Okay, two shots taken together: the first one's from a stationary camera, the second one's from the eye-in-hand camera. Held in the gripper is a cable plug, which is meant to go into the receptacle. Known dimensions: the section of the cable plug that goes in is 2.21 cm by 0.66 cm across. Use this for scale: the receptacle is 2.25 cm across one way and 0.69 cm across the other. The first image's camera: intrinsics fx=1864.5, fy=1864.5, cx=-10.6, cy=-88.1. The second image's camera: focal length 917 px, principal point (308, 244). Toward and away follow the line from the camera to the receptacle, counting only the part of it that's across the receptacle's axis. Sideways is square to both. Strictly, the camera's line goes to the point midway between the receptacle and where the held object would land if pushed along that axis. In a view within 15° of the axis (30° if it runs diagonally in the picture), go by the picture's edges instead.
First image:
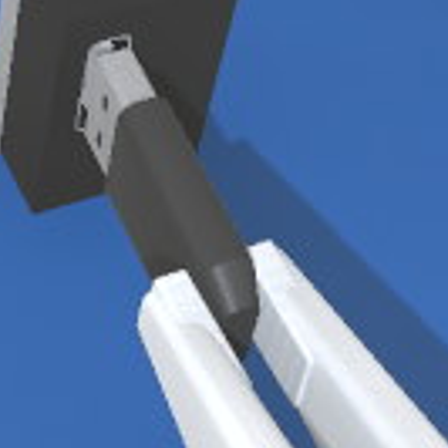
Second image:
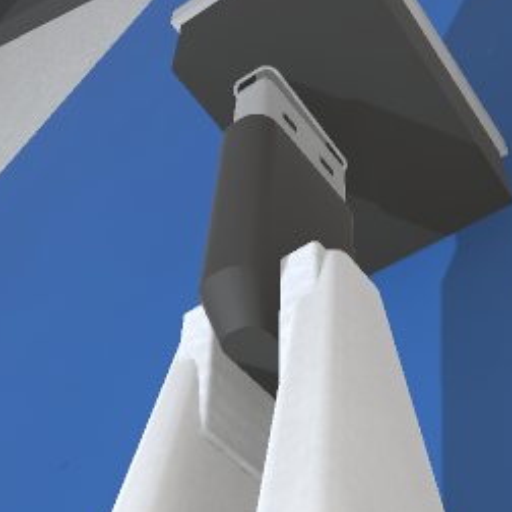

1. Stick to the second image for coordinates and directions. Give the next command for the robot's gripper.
It's lined up and straight, so push it straight in.
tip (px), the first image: (107, 92)
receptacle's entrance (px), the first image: (102, 84)
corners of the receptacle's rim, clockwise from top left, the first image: (92, 45), (130, 35), (112, 120), (76, 130)
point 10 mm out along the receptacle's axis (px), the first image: (128, 127)
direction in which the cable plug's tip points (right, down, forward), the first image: [-0.35, -0.69, 0.64]
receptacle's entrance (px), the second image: (291, 128)
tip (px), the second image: (292, 135)
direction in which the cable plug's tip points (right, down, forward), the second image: [0.02, -0.65, 0.76]
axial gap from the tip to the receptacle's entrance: 1.8 mm
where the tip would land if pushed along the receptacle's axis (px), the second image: (292, 129)
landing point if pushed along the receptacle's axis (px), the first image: (103, 84)
